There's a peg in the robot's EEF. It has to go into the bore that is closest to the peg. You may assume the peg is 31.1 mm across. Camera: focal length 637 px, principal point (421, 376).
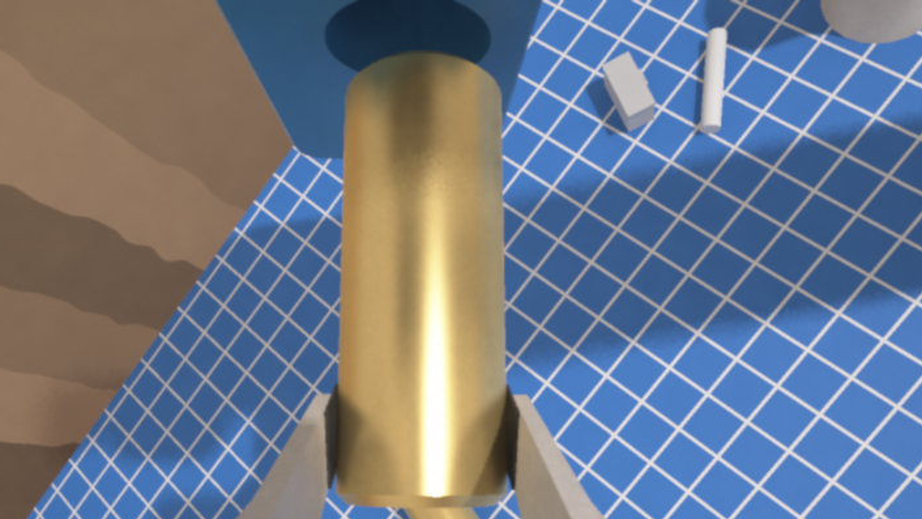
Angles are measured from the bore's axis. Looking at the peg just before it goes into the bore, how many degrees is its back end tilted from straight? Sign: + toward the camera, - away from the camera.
+8°

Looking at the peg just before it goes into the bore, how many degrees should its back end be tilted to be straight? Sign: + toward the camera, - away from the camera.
-8°

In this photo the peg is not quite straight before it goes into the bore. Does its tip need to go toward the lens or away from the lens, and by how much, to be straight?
Toward the lens, 8°

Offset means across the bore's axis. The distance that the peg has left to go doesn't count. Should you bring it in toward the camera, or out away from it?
Out away from it

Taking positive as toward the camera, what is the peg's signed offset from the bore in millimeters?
+1.4 mm

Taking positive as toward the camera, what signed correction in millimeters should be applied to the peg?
-1.4 mm

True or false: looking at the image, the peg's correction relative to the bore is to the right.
False

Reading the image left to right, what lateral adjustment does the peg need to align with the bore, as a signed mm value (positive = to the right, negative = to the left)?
-3.2 mm
